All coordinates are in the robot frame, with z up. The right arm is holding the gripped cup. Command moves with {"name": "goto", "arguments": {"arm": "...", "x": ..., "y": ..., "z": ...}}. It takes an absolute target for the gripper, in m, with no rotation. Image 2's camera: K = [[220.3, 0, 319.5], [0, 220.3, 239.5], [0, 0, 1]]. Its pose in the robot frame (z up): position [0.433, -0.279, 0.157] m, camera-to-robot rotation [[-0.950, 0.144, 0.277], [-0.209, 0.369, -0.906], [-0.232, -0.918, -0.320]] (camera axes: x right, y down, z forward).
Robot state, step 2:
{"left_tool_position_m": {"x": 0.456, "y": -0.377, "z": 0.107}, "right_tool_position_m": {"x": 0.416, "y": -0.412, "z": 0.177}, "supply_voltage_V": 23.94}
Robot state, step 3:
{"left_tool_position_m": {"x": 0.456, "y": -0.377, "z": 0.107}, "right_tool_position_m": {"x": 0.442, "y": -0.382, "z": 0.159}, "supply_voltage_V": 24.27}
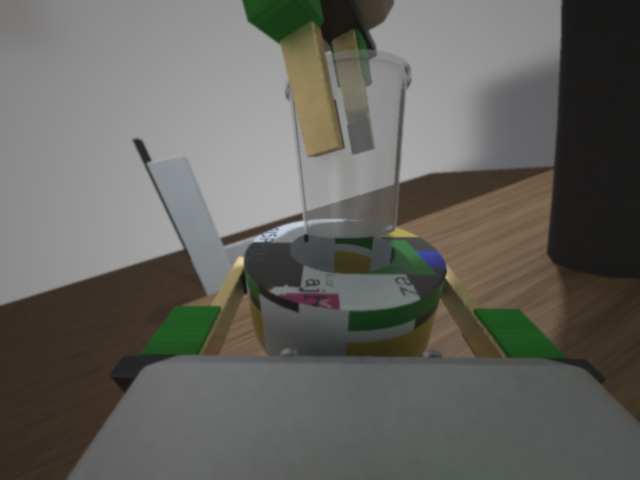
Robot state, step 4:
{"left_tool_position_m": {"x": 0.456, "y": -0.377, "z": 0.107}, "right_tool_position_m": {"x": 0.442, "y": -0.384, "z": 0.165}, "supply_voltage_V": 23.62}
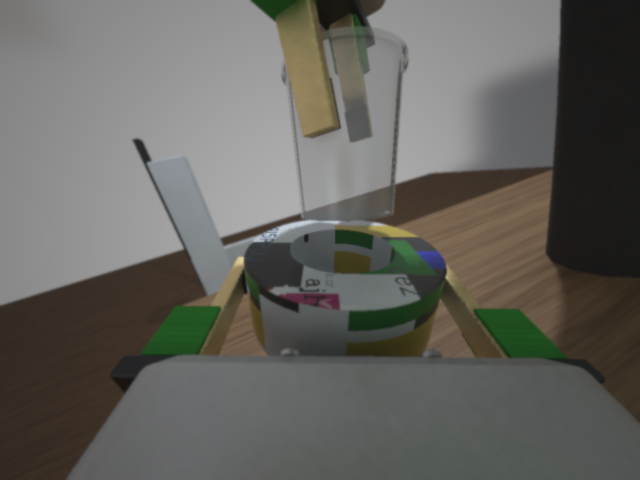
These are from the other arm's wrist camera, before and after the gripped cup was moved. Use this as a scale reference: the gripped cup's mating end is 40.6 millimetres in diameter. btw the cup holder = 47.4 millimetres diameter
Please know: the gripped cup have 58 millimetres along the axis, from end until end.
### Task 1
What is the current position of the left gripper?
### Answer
{"x": 0.456, "y": -0.377, "z": 0.107}
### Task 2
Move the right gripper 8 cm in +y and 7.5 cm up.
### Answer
{"name": "goto", "arguments": {"arm": "right", "x": 0.442, "y": -0.304, "z": 0.240}}
